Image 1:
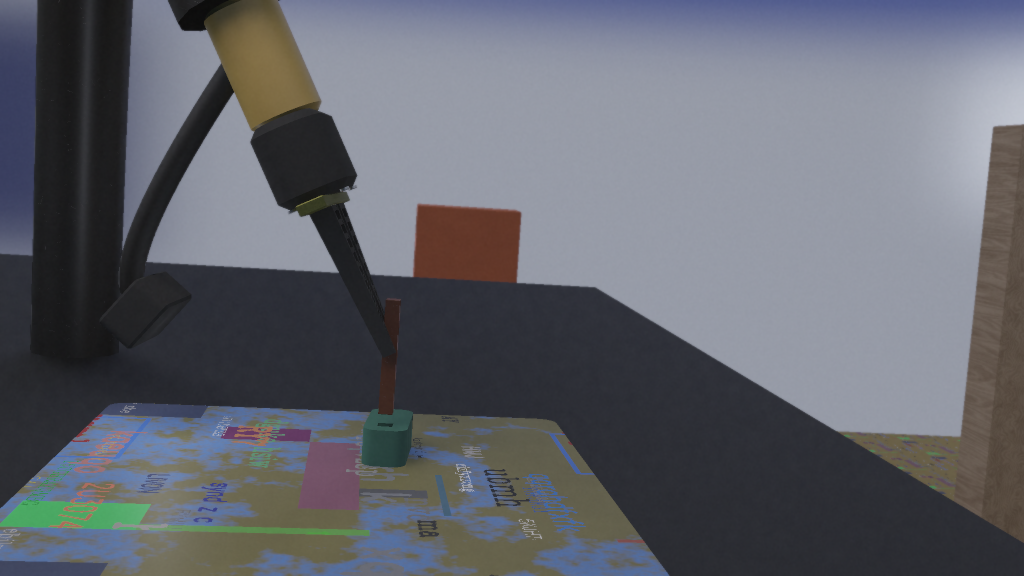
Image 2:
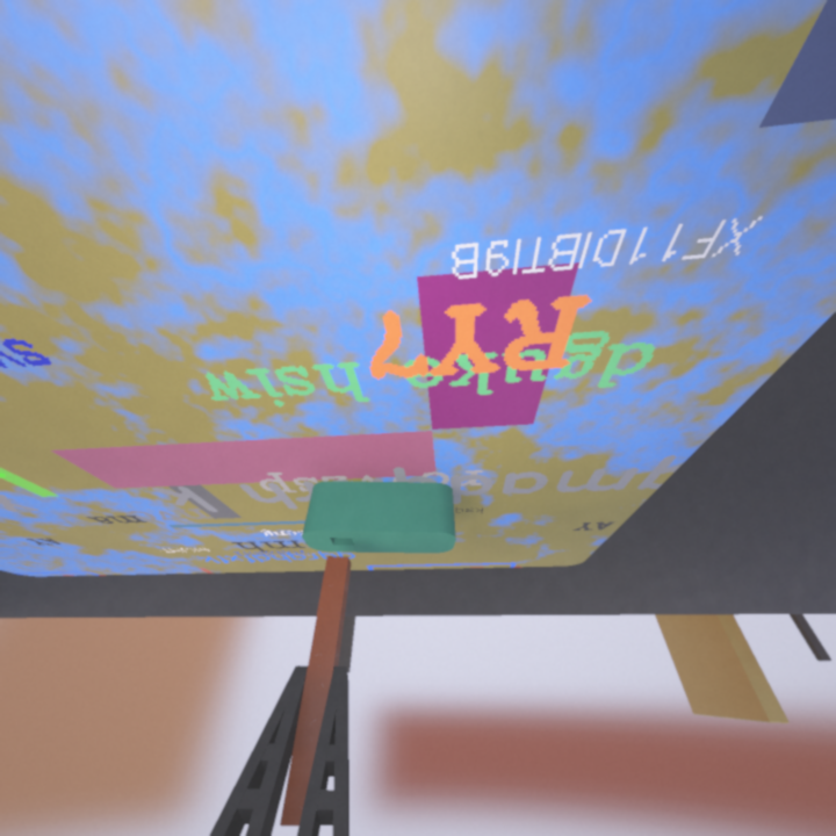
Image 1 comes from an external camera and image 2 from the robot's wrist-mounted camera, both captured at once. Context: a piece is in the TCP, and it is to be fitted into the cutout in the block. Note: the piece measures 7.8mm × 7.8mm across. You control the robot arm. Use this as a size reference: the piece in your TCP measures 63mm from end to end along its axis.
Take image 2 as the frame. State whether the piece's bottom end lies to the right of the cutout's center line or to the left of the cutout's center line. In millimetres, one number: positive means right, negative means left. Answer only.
0.0
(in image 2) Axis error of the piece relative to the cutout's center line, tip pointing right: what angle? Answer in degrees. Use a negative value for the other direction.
0
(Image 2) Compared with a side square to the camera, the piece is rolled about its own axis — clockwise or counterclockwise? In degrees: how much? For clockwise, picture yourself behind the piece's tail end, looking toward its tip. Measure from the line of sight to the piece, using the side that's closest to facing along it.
counterclockwise, 12 deg
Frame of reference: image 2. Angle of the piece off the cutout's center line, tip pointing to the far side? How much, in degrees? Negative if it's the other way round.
-1
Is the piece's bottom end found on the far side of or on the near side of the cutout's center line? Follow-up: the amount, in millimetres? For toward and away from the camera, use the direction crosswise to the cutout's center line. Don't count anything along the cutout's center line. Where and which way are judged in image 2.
0.0 mm
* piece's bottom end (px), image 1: (385, 413)
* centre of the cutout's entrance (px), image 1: (385, 424)
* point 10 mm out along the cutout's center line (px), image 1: (386, 407)
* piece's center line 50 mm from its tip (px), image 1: (391, 323)
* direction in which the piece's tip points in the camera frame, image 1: [-0.08, 0.99, 0.10]
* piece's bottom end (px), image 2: (339, 559)
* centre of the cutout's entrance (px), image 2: (342, 541)
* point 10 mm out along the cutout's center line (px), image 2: (338, 569)
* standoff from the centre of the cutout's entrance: 6.5 mm
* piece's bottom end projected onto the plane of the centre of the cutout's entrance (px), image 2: (342, 541)
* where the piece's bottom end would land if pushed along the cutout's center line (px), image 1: (385, 424)
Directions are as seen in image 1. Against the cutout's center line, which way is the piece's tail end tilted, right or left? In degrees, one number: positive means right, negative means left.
1
